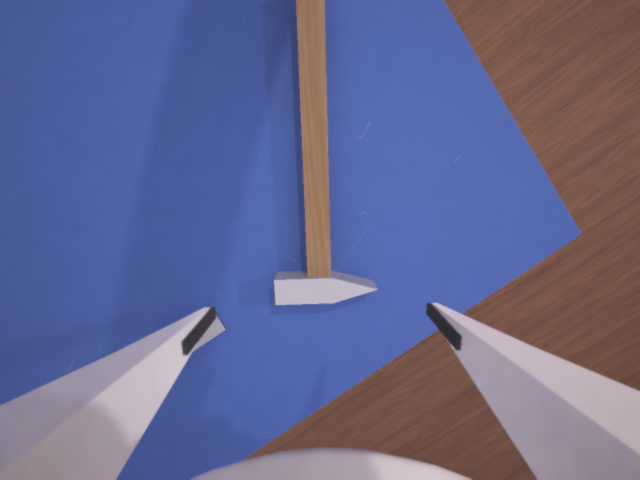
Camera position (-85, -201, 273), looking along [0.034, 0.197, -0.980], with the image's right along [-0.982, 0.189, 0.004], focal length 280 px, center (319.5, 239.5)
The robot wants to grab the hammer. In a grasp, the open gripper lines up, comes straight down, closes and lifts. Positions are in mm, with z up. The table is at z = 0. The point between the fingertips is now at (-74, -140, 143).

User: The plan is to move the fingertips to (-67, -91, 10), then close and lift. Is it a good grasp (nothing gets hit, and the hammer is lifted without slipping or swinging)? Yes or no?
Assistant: No

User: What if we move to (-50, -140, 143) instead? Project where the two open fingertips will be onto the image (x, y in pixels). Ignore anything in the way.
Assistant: (168, 320) and (377, 316)

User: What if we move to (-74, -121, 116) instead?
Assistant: (239, 319) and (411, 316)
